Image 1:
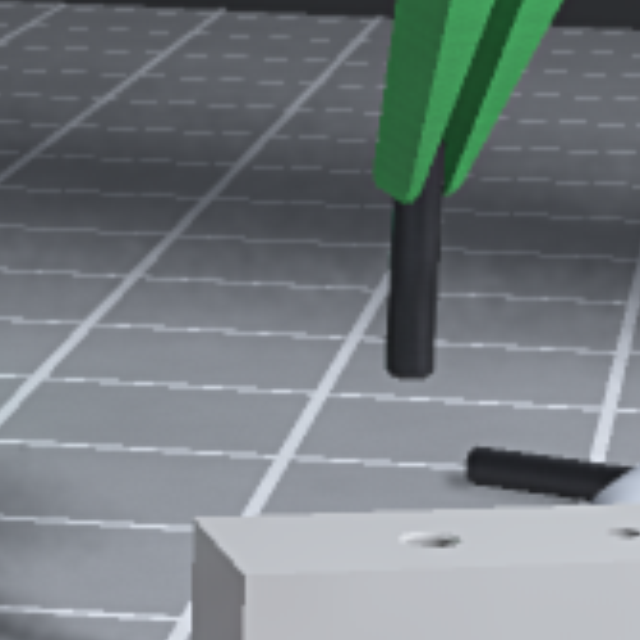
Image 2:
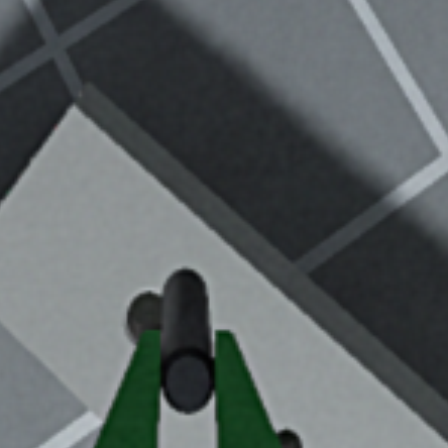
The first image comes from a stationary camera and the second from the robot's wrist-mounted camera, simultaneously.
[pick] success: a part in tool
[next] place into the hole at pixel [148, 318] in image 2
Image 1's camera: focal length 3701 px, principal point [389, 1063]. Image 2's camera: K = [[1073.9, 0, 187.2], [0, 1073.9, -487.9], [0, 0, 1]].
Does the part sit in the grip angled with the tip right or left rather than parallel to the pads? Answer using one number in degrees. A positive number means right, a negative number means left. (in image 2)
-0.8
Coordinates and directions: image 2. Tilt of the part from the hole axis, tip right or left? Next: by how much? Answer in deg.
left, 0.9°
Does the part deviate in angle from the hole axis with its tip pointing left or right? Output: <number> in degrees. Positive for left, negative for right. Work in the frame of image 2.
0.9
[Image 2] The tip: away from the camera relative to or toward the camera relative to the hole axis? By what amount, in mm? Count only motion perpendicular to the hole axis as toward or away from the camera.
toward, 8.8 mm
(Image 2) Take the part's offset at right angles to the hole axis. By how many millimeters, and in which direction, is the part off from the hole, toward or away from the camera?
8.8 mm toward the camera
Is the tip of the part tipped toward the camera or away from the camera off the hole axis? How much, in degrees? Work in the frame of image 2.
toward, 0.2°
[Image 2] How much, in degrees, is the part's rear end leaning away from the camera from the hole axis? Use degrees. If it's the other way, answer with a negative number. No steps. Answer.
0.2
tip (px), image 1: [409, 376]
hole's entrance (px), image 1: [430, 539]
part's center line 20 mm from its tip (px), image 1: [416, 220]
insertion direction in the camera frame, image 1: [-0.03, 0.93, 0.38]
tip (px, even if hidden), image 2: [184, 293]
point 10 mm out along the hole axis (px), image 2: [146, 342]
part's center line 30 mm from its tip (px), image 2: [188, 380]
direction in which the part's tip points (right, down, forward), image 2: [-0.01, 0.35, 0.94]
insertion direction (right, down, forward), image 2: [0.00, 0.35, 0.94]
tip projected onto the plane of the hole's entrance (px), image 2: [185, 254]
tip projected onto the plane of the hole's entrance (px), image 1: [403, 520]
